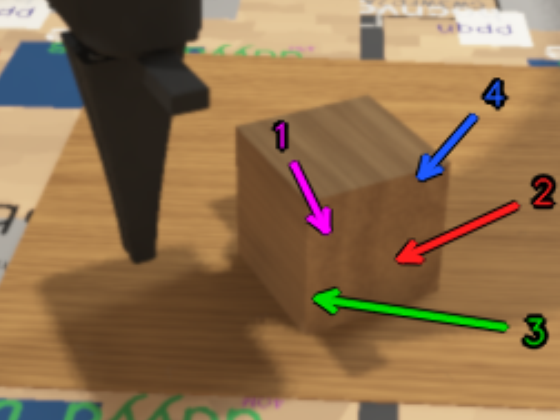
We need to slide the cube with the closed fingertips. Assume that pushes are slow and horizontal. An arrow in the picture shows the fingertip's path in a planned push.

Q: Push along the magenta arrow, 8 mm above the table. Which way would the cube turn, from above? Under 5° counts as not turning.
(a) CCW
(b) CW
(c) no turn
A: c
